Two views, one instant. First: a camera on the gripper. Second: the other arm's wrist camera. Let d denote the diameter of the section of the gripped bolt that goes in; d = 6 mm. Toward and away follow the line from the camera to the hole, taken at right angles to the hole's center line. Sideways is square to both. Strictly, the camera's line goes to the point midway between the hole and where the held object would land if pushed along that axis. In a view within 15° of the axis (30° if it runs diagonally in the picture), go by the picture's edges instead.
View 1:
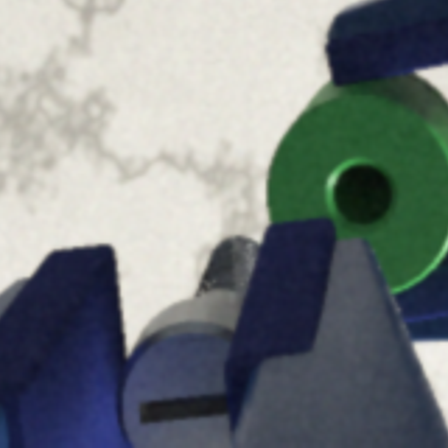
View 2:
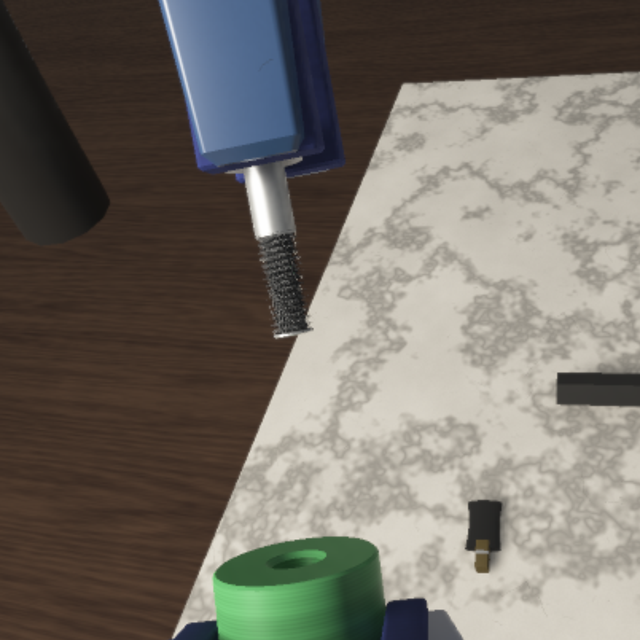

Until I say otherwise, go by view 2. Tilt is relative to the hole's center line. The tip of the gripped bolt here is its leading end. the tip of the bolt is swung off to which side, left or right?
right
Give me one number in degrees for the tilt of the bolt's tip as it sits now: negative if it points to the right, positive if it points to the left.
-3.4°
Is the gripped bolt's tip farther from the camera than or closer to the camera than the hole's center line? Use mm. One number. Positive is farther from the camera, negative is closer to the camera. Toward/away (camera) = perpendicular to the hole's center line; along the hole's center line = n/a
7
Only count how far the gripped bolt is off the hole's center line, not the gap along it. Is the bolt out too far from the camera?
Yes
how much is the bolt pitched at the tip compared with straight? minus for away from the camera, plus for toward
-3.6°
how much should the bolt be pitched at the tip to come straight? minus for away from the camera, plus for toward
+3.6°
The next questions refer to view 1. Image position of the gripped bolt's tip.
[239, 267]
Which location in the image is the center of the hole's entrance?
[361, 195]
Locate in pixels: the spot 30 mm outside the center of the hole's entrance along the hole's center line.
[327, 277]
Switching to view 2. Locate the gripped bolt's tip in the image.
[293, 334]
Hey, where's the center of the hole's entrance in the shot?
[296, 559]
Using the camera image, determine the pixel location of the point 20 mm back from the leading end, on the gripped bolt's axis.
[268, 196]
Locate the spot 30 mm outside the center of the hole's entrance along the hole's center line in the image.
[268, 332]
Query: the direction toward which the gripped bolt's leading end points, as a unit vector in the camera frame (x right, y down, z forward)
[0.18, 0.98, 0.03]
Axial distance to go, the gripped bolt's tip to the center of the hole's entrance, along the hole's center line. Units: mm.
29 mm
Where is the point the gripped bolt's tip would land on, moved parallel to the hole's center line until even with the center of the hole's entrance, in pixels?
[319, 541]
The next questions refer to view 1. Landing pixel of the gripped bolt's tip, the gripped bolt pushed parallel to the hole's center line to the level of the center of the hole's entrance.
[288, 190]
